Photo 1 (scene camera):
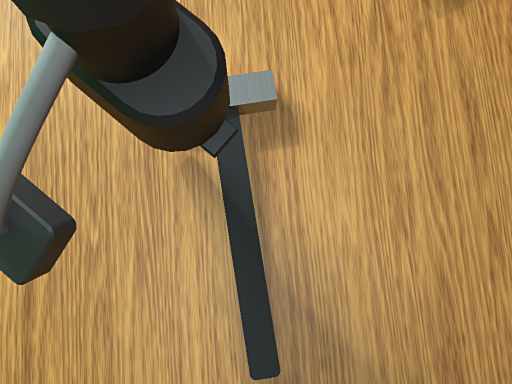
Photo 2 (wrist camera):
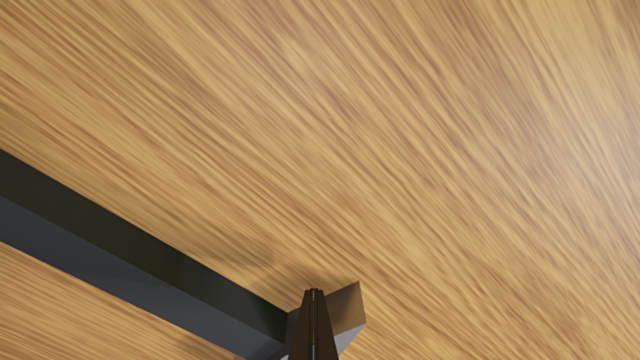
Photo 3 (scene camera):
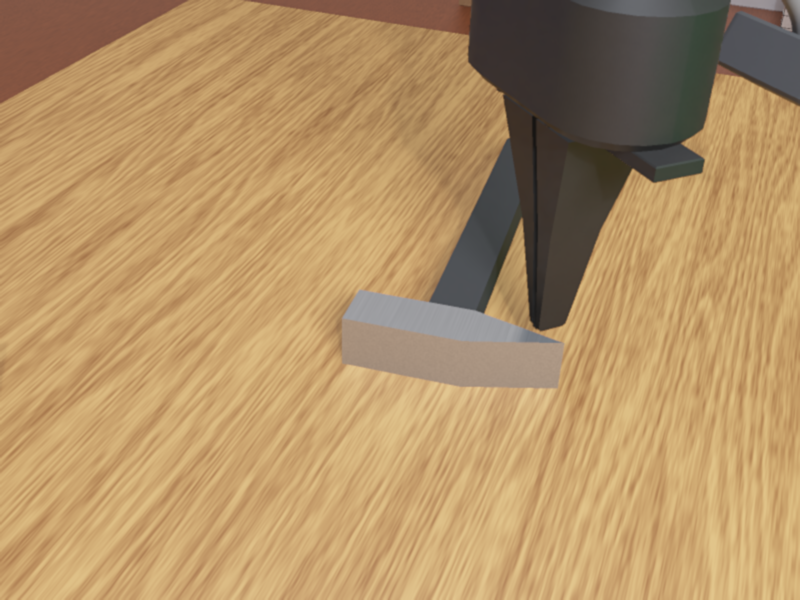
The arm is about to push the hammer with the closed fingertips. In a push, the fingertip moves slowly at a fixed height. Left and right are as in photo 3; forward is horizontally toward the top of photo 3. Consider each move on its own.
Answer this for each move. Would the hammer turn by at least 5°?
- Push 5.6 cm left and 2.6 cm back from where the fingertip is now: Yes.
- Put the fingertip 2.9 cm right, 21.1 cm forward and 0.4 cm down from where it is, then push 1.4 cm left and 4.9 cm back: No.
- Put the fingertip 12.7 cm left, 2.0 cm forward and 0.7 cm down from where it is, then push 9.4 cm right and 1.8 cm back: No.
